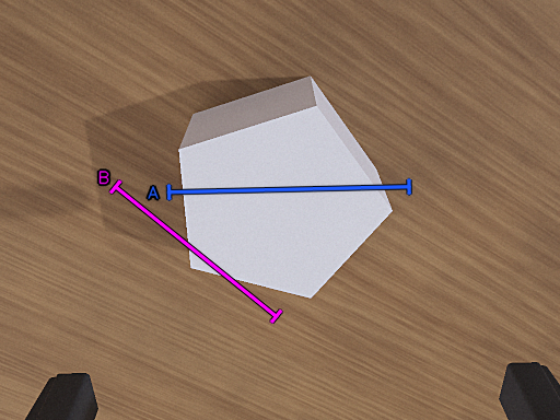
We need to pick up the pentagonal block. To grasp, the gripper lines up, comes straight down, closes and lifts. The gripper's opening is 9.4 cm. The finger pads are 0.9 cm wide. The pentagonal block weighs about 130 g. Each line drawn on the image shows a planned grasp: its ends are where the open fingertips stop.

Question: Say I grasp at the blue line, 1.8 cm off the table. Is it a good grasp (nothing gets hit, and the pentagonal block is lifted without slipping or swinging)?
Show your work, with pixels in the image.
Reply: Open fingertips: (169, 192) and (409, 186)
Way in: clear.
The fingers overlap it by 1.9 cm from their tips.
Width at the pads: 7.4 cm
Once gripped, the pads press on it head-on.
Weight: about 130 g
Center of mass: (277, 189), 0.5 cm horizontally from the middle of where it's gripped
The pads can hold that.
Answer: Yes.
